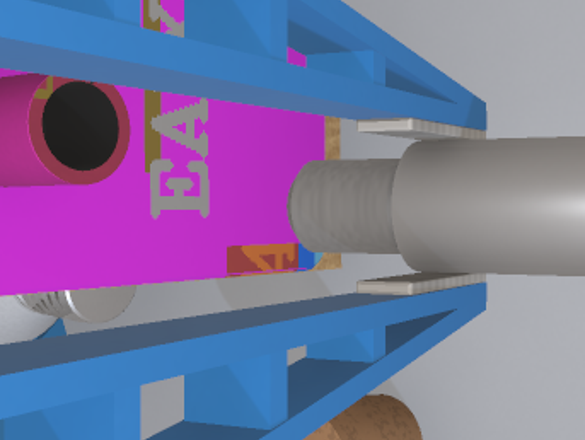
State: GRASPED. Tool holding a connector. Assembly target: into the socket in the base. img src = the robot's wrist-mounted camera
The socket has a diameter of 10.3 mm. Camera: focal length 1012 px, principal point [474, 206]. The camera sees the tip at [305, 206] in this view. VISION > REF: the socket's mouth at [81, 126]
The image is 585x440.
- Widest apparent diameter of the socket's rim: 90 px
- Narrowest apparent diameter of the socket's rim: 76 px
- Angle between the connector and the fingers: 90°
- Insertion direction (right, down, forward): [-0.85, 0.01, 0.53]
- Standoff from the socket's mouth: 27.2 mm
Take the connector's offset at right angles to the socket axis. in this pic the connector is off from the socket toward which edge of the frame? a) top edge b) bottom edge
b
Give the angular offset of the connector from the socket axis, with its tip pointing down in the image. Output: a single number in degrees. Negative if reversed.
-1
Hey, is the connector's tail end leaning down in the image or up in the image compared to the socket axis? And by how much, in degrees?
Down, 1°
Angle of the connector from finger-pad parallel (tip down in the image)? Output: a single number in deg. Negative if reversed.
0
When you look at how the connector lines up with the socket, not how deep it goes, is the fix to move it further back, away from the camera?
No
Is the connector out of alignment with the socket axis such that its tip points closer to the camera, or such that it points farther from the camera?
Closer
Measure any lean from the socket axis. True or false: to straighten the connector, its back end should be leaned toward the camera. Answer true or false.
true
